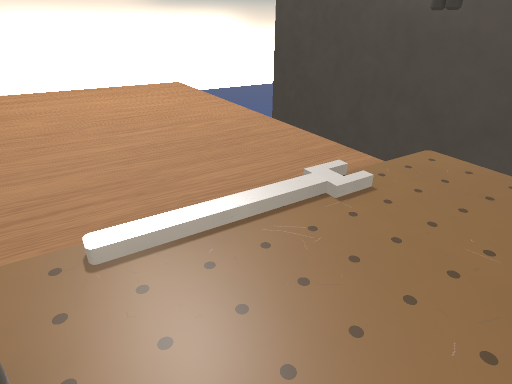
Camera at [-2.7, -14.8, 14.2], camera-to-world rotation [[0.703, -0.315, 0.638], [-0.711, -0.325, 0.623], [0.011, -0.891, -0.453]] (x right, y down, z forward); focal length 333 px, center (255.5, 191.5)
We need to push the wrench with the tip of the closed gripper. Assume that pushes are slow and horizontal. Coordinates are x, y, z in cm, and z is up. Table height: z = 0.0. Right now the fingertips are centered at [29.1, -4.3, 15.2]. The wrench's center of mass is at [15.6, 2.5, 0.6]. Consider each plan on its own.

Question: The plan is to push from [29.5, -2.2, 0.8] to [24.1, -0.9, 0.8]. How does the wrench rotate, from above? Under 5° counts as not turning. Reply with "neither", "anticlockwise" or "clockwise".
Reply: neither

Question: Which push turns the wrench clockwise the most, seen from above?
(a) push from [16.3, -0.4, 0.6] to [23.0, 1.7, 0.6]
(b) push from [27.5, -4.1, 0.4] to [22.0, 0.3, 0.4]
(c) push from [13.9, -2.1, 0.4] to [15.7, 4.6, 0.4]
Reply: (c)

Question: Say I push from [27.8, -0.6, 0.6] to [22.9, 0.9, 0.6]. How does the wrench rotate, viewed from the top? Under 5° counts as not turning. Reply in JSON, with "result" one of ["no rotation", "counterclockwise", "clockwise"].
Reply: {"result": "no rotation"}

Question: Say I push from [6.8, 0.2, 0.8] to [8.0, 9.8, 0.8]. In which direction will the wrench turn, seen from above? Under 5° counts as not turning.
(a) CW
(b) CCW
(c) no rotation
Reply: a

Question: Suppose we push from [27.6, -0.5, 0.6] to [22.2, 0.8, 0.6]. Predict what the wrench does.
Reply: It slides along with almost no turn.
